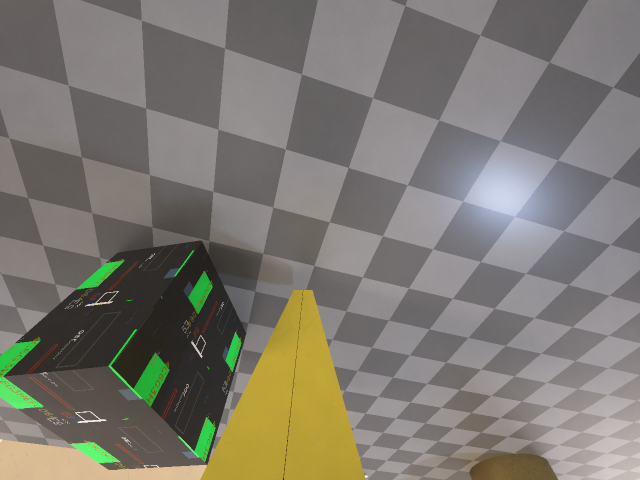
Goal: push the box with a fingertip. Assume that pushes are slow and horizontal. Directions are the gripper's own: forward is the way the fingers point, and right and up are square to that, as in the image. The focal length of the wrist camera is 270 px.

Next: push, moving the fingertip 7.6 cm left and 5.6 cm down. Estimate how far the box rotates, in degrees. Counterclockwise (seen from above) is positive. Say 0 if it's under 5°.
-48

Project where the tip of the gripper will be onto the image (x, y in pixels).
(195, 355)

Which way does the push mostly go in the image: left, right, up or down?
left

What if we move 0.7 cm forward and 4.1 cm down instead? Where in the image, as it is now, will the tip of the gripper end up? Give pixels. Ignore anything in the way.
(305, 335)

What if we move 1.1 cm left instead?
(283, 297)
